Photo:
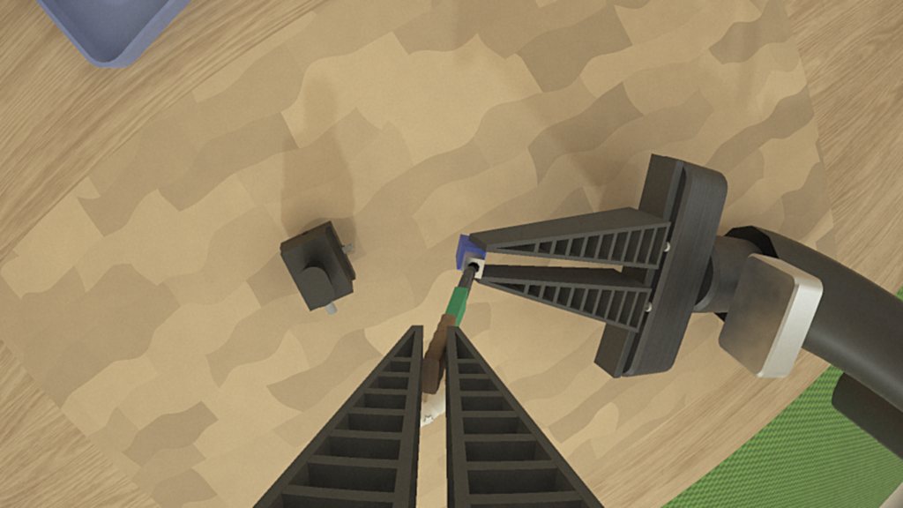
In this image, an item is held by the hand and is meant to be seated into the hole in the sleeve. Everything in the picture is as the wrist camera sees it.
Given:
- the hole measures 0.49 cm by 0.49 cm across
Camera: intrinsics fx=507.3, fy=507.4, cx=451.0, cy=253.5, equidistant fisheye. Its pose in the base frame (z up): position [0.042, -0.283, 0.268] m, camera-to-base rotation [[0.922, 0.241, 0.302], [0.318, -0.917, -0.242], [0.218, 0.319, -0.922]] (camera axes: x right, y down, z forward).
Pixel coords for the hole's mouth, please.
(473, 267)
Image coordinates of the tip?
(470, 271)
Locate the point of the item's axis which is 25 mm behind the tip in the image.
(461, 296)
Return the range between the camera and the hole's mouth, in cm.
20.4 cm
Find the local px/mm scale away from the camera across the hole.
2.4
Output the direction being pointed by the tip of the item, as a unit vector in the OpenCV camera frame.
[0.17, -0.32, 0.93]
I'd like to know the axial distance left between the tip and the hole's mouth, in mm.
3
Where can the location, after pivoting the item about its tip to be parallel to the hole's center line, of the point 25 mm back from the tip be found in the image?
(474, 292)
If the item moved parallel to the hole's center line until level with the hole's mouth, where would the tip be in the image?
(470, 269)
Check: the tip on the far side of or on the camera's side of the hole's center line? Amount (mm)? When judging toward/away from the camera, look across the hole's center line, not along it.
0 mm
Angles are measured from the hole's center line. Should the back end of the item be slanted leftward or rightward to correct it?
It should be slanted rightward.
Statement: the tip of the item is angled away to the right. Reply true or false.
true
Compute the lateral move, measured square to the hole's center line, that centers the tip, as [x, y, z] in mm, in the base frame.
[1.0, 1.0, 0.2]
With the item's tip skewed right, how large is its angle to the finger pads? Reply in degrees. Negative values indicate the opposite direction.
11
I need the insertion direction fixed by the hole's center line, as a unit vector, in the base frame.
[0.21, 0.00, -0.98]
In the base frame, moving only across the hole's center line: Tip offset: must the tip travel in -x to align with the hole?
No
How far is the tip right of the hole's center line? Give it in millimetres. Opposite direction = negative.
-1
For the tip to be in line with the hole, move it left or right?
Right
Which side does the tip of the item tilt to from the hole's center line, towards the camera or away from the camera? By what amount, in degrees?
2° towards
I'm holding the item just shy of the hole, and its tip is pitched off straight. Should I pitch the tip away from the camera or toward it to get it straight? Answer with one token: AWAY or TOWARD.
AWAY
